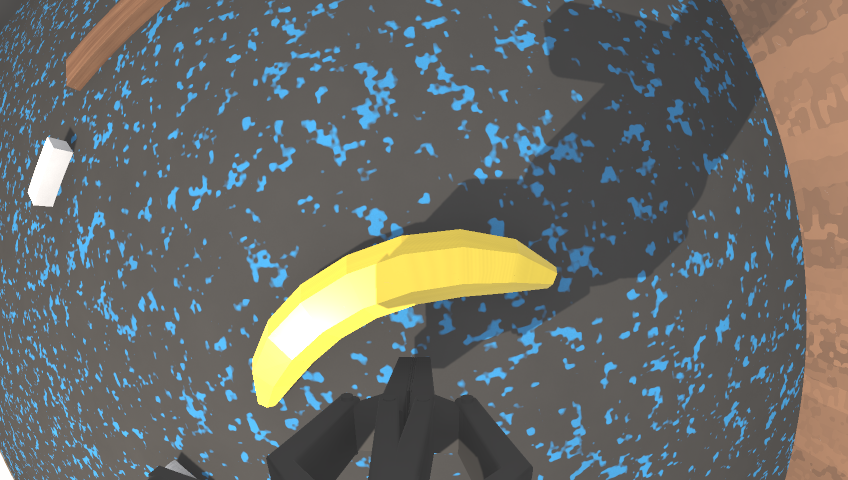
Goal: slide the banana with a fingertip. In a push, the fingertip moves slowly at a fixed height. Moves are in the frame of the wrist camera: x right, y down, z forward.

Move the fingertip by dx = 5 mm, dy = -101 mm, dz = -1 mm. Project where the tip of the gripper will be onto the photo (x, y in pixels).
[425, 167]

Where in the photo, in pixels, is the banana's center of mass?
[370, 303]

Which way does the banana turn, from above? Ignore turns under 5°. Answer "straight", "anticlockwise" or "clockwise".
anticlockwise
